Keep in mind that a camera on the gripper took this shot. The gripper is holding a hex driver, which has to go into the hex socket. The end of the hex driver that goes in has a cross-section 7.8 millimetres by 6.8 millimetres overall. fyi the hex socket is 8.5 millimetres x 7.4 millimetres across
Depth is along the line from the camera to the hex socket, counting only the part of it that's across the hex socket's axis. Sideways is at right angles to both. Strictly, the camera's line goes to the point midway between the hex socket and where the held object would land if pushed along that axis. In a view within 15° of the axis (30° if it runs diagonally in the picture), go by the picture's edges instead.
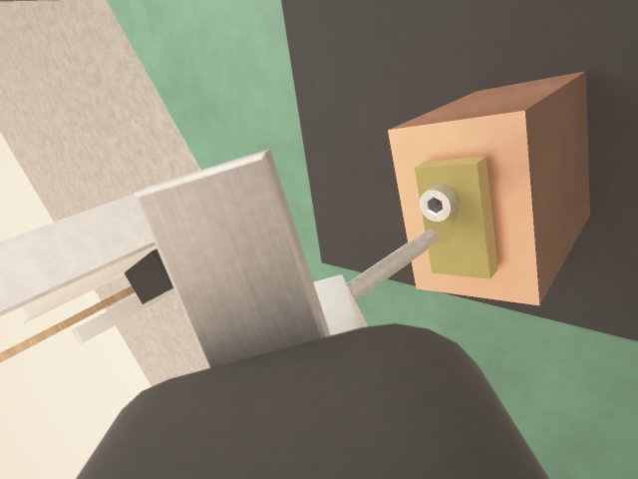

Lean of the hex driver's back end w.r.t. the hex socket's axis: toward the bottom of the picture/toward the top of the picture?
up
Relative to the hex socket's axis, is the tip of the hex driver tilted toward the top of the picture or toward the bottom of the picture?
down
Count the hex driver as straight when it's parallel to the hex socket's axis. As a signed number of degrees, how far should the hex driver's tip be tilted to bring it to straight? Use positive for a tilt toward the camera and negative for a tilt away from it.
-5°
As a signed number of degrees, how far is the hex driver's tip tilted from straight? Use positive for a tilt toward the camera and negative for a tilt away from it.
+5°
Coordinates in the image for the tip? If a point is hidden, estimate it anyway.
(432, 236)
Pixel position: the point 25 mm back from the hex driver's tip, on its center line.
(401, 257)
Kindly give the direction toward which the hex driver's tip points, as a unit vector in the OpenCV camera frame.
[0.70, -0.38, 0.60]
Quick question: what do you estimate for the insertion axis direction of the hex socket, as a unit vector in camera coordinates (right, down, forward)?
[0.62, -0.40, 0.67]
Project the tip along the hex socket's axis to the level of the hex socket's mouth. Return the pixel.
(443, 226)
